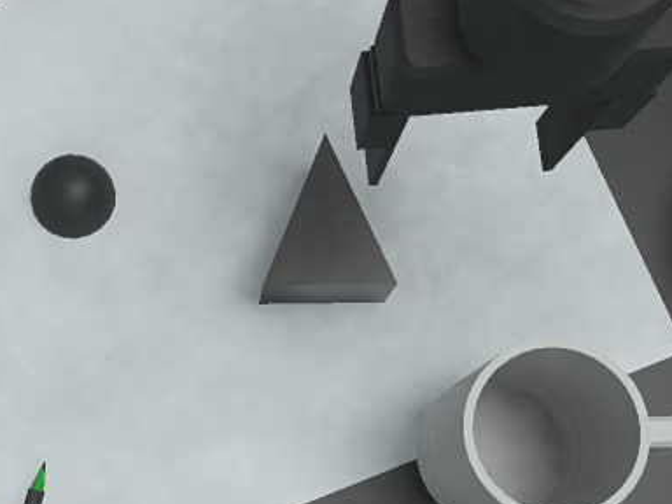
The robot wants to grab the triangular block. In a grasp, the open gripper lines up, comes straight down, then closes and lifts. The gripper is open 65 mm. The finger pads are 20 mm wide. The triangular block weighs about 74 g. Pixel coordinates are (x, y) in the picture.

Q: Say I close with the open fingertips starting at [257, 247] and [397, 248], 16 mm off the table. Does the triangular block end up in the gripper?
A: Yes.
